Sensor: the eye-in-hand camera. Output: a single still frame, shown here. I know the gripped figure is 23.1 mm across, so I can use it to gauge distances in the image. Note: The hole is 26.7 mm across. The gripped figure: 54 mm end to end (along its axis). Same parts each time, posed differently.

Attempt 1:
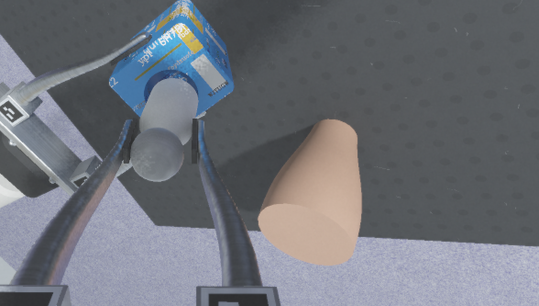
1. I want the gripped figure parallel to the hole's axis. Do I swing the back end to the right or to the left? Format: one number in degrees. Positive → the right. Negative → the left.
5
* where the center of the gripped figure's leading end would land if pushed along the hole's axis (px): (174, 94)

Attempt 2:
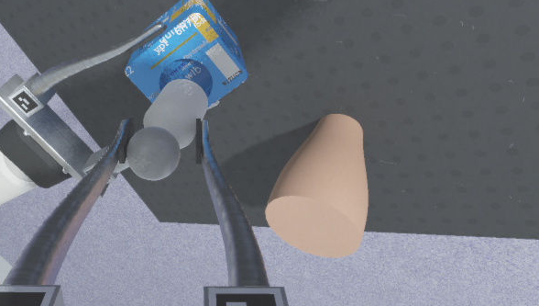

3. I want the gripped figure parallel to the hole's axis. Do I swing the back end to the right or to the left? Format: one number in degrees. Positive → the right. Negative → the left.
14
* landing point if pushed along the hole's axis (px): (185, 90)

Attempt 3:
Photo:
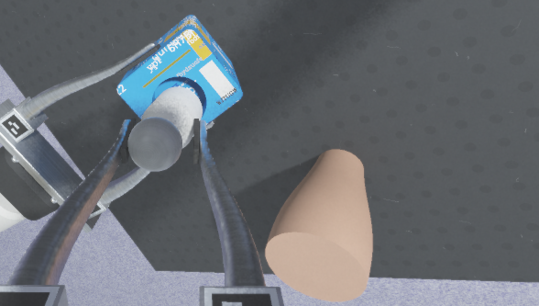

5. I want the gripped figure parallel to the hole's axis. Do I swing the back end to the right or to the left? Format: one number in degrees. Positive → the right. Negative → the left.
10
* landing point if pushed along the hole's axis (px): (179, 107)

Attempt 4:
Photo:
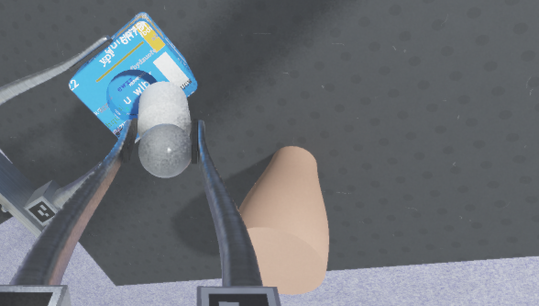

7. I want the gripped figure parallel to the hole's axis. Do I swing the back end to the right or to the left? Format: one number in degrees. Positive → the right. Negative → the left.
1
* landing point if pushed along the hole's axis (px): (163, 101)

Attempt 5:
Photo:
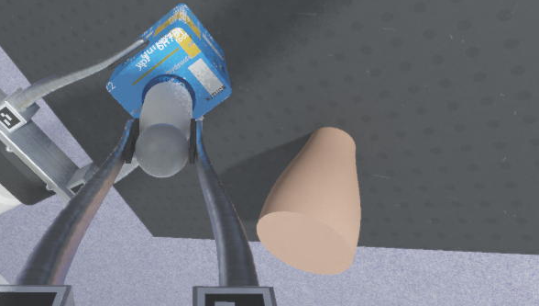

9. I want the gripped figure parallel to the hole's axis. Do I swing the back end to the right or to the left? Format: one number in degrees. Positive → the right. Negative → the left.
0
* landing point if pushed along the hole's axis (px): (168, 100)

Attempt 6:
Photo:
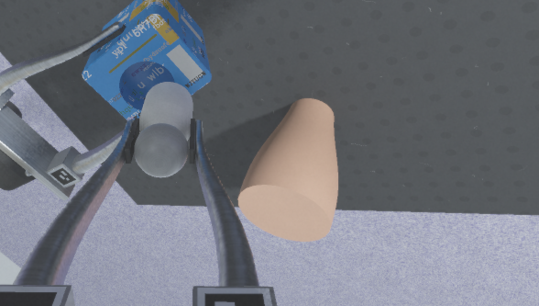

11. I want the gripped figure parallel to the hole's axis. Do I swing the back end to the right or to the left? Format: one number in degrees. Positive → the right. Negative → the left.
4
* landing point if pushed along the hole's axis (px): (168, 100)

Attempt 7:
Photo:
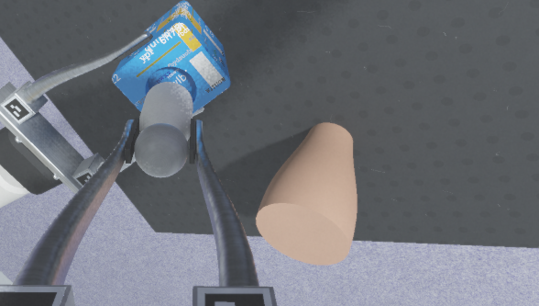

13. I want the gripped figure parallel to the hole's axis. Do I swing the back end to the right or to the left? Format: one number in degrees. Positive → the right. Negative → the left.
0
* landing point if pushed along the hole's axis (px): (170, 91)

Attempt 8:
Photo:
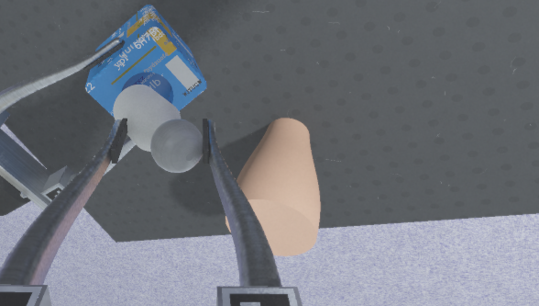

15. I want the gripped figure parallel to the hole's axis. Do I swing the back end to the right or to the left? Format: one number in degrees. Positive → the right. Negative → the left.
-20
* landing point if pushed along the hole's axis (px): (135, 96)
